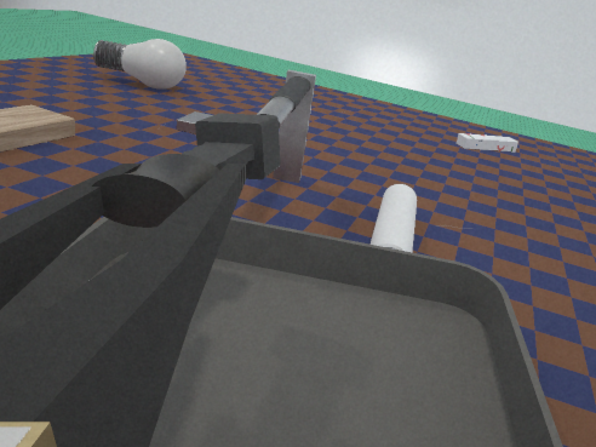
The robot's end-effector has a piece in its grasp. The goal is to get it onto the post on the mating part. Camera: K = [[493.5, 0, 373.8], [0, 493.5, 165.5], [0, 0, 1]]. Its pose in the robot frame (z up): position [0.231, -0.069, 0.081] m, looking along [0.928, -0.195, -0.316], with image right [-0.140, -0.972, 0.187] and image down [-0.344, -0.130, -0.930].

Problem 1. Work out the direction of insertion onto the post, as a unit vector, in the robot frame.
[0.99, -0.14, 0.00]
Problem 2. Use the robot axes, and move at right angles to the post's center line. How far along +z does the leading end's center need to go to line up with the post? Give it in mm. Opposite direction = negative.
-1.5
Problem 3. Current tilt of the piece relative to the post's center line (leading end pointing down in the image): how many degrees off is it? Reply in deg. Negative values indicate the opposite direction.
2
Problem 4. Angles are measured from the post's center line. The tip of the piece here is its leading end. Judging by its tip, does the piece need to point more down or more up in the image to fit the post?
up
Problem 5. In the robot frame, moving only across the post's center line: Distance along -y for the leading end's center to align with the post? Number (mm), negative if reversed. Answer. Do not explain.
-0.2
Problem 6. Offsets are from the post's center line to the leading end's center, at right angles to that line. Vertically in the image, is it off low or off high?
High
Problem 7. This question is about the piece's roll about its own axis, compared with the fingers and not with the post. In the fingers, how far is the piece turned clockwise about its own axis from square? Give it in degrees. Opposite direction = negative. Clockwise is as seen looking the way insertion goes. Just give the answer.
0
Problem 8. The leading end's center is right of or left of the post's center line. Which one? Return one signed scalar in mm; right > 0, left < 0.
0.5
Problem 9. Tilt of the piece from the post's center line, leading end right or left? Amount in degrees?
10° right
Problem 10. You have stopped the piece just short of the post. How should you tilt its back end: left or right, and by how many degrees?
Right, 10°
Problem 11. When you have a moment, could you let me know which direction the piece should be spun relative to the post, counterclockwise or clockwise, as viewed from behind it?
Clockwise
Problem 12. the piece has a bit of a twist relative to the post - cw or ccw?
ccw
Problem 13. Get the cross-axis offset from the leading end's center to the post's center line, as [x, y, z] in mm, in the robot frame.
[0.0, 0.2, -1.5]
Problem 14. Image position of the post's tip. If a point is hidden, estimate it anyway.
[266, 123]
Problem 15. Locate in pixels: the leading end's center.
[248, 140]
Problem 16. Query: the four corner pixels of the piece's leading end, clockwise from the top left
[216, 112], [278, 115], [280, 167], [221, 163]
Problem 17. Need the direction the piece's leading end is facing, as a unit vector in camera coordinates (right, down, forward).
[0.18, -0.28, 0.94]
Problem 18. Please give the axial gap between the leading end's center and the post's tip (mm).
31.0
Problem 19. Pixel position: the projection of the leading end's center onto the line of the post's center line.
[247, 144]
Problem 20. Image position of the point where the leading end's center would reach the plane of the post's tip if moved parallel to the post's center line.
[266, 119]
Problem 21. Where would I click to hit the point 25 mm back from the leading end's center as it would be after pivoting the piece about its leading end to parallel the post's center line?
[229, 162]
